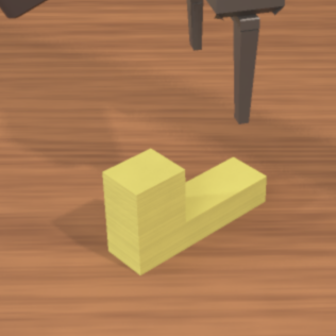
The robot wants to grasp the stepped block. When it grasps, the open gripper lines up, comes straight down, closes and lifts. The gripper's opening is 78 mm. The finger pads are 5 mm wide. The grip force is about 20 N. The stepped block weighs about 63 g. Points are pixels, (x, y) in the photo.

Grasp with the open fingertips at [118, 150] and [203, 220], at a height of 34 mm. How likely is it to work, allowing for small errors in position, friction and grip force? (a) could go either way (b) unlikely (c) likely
c
